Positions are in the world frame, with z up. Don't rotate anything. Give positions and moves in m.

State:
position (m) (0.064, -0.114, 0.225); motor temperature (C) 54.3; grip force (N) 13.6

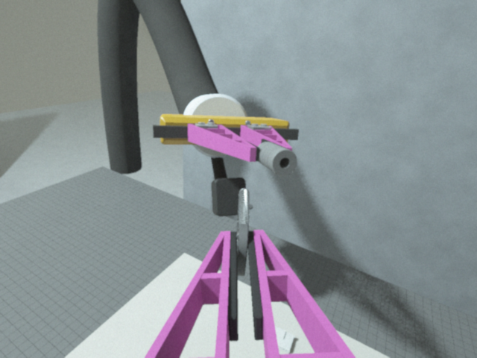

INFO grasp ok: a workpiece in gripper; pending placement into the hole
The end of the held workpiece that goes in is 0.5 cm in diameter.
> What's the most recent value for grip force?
13.6 N
